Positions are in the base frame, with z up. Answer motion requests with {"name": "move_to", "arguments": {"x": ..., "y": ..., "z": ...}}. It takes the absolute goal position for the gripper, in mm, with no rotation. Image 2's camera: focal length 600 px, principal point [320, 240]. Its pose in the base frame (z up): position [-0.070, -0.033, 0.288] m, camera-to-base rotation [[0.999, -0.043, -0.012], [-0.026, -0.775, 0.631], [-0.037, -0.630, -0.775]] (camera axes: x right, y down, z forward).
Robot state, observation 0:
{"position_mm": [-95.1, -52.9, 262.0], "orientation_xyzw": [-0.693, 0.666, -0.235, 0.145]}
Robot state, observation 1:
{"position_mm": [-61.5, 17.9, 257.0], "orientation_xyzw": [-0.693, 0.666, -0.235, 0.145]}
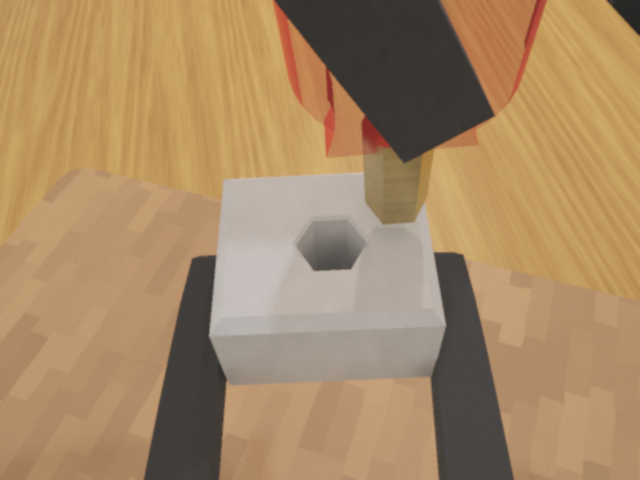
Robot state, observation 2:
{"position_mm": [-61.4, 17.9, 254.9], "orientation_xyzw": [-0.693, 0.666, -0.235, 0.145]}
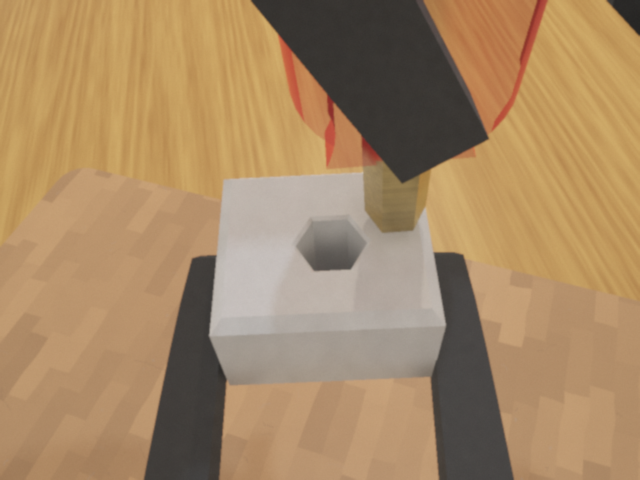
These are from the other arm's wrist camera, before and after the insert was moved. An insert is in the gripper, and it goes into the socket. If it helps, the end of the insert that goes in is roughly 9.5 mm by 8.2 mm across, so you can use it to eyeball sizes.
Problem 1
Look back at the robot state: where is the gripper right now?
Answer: [-61.4, 17.9, 254.9]

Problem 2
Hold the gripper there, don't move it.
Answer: {"name": "move_to", "arguments": {"x": -61.4, "y": 17.9, "z": 254.9}}
